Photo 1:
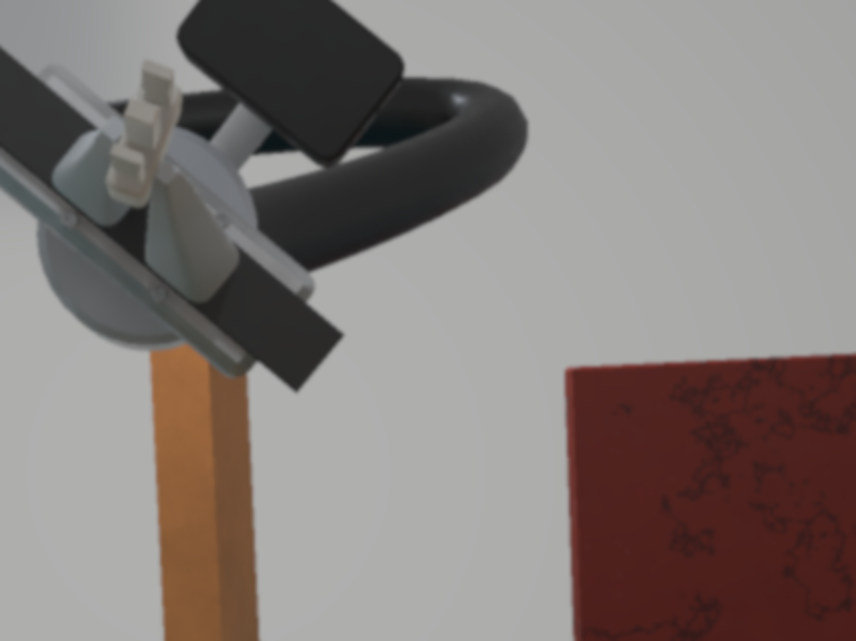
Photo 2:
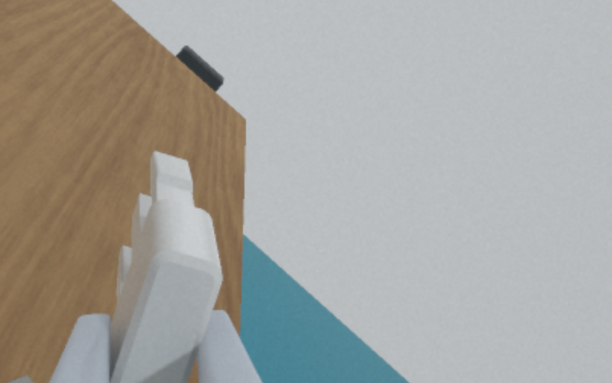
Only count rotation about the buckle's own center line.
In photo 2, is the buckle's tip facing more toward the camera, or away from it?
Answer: away

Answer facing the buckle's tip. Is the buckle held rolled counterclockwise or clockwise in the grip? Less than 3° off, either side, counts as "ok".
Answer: counterclockwise
